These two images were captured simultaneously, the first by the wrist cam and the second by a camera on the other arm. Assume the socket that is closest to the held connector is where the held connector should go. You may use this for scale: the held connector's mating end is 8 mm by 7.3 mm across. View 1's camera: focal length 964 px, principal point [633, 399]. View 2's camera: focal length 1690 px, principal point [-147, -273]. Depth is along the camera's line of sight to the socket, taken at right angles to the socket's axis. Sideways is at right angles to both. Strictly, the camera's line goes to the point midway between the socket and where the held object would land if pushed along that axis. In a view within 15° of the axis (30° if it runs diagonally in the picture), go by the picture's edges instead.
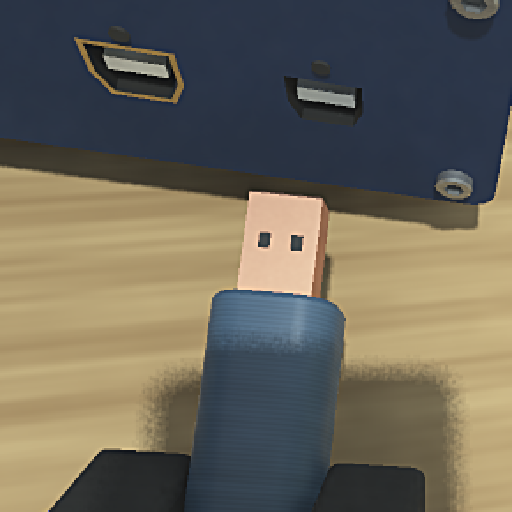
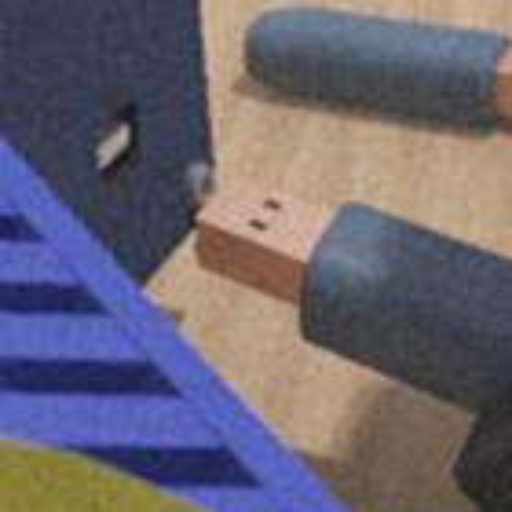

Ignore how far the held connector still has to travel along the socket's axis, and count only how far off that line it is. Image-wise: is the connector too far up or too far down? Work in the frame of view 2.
Too far down
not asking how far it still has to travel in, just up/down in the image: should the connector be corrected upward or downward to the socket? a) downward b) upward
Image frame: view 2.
b
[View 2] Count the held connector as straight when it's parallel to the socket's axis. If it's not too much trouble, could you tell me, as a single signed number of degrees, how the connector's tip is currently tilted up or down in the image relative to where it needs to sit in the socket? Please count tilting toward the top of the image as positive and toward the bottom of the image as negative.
+8°
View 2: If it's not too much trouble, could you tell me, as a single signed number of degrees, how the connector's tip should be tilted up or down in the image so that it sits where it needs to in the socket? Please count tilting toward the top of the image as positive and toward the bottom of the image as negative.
-8°
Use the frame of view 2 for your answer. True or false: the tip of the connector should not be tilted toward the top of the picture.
True
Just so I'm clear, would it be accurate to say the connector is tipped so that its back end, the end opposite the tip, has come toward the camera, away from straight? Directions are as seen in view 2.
No
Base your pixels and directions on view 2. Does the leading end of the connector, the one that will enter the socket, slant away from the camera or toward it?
toward
